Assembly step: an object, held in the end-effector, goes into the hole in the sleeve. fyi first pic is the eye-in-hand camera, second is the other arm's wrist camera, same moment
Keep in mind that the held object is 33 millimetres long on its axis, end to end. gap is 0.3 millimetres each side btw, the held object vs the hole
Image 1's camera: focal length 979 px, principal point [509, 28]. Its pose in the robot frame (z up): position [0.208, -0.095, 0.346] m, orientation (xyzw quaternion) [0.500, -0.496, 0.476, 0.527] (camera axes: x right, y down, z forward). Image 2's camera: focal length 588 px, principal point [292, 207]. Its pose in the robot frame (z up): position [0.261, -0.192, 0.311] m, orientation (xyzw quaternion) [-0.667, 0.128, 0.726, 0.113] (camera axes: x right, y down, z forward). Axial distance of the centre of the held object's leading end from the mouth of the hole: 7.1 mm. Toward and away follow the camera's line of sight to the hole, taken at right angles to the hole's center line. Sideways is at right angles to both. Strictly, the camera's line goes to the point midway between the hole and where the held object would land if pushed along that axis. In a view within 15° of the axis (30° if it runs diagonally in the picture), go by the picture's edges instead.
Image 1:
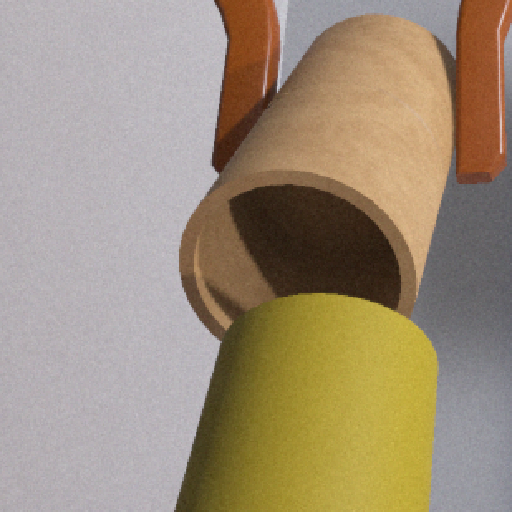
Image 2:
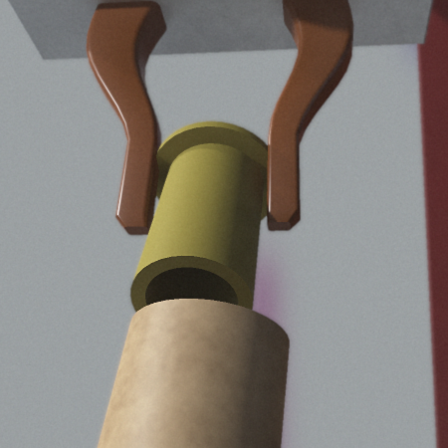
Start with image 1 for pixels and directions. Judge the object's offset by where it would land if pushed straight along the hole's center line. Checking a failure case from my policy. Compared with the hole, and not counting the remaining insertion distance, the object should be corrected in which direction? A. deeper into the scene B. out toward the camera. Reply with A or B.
B

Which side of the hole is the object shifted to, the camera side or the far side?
The far side, 2 mm.

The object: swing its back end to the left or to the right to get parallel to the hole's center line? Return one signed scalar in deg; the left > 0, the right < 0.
9

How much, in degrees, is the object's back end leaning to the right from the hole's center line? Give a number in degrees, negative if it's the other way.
9

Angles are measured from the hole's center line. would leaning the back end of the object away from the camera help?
no

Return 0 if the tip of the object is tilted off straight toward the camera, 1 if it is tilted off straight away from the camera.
0

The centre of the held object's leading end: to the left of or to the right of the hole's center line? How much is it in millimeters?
right, 5 mm
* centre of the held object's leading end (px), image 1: [329, 364]
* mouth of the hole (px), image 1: [297, 276]
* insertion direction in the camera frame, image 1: [0.07, -0.35, 0.93]
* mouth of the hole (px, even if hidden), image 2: [210, 337]
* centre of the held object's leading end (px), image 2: [192, 301]
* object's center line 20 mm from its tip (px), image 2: [209, 218]
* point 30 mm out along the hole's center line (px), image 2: [239, 170]
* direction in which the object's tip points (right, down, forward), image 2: [-0.01, 0.60, -0.80]
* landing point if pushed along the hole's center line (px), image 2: [182, 346]
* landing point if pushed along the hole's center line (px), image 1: [348, 311]

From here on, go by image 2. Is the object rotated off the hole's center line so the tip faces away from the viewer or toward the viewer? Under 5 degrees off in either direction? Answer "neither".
toward

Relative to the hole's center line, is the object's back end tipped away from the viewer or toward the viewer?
away
